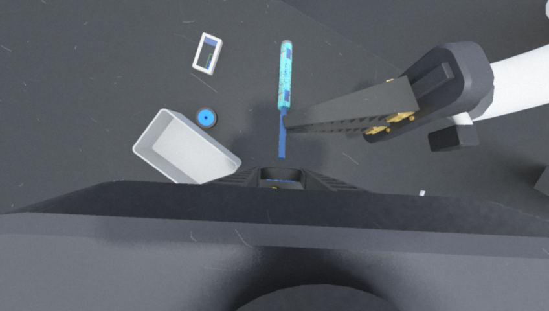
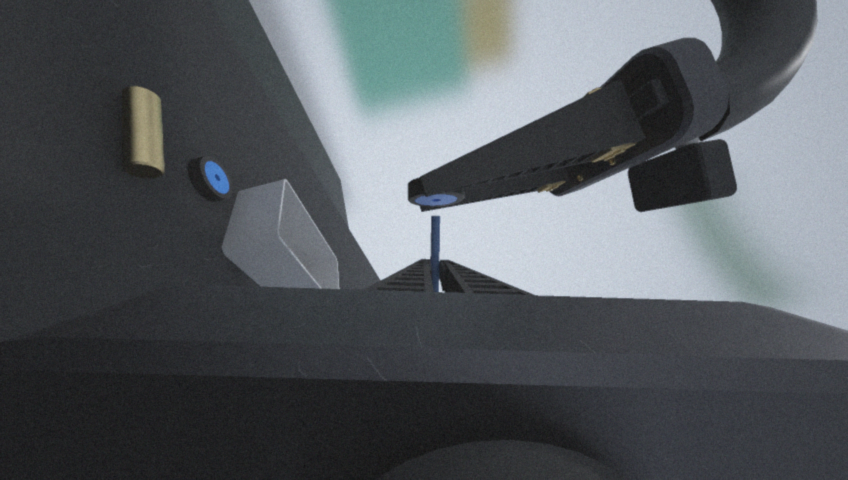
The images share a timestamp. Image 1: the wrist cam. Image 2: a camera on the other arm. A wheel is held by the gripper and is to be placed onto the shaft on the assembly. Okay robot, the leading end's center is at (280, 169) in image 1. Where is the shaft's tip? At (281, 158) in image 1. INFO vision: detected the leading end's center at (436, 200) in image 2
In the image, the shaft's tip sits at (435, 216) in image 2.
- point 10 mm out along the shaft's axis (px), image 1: (281, 168)
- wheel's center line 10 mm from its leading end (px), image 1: (280, 179)
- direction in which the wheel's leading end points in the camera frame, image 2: [0.03, 0.99, -0.11]
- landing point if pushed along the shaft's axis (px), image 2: (435, 216)
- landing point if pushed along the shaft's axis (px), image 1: (281, 158)
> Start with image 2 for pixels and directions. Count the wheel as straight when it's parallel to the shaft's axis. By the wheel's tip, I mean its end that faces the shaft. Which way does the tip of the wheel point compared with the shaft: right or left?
Right
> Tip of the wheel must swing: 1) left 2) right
1
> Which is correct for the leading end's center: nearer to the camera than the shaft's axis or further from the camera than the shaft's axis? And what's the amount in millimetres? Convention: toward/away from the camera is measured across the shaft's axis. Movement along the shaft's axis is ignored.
0.0 mm
